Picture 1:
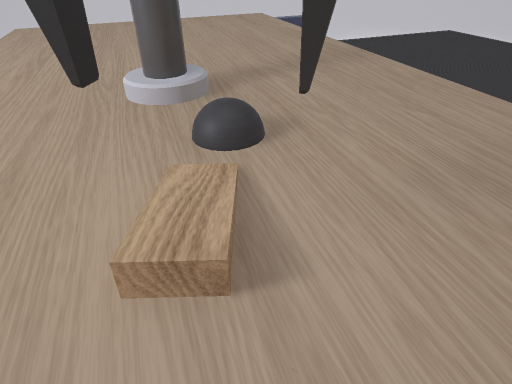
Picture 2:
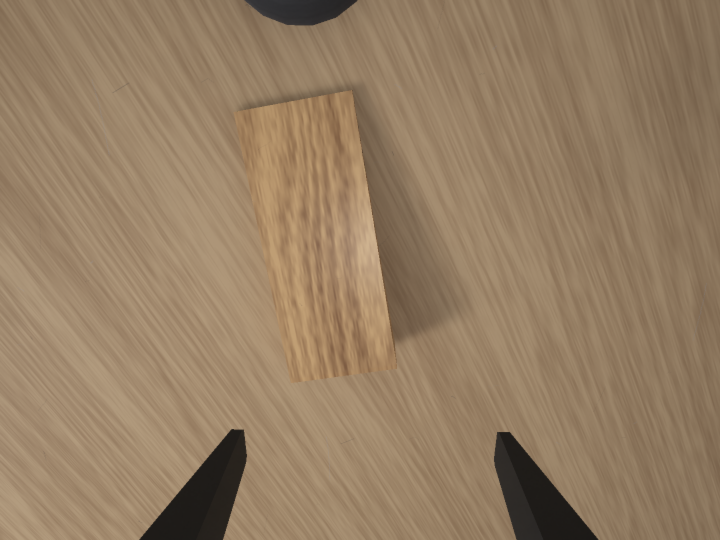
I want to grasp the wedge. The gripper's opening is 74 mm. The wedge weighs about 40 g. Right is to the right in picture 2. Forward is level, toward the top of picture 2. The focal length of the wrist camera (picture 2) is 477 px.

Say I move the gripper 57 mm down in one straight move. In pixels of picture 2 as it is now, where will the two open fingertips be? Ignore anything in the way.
(279, 345) and (461, 346)

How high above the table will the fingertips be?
29 mm

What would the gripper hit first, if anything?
Nothing
